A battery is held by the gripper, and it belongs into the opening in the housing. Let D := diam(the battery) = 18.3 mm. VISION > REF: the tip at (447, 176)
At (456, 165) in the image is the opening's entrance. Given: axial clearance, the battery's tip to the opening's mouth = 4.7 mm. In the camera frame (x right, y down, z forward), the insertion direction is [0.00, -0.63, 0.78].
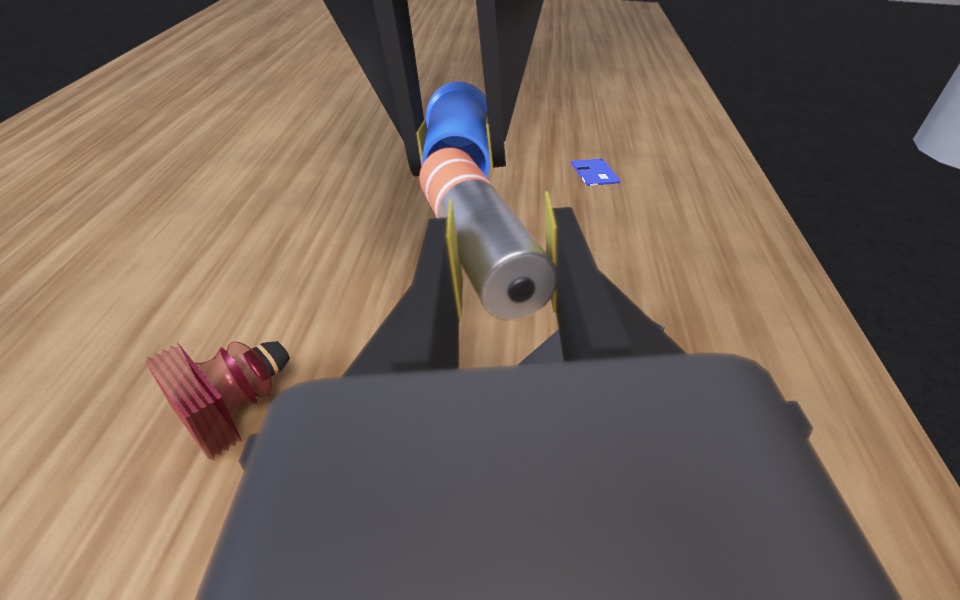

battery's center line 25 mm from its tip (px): (469, 210)
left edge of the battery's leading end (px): (419, 176)
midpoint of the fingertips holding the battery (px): (501, 237)
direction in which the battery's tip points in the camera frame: [-0.29, -0.56, 0.78]
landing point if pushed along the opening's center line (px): (448, 169)
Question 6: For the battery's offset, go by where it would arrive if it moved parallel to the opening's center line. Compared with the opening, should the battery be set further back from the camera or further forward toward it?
Further forward
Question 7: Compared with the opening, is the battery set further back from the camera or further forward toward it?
Further back
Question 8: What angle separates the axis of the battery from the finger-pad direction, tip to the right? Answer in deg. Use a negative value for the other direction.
-17
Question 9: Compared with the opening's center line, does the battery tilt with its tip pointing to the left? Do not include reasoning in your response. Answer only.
yes
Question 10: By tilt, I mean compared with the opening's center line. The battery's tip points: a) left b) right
a
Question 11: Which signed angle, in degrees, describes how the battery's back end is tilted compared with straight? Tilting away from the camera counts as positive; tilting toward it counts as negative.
-5°
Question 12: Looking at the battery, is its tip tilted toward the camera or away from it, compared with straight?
away
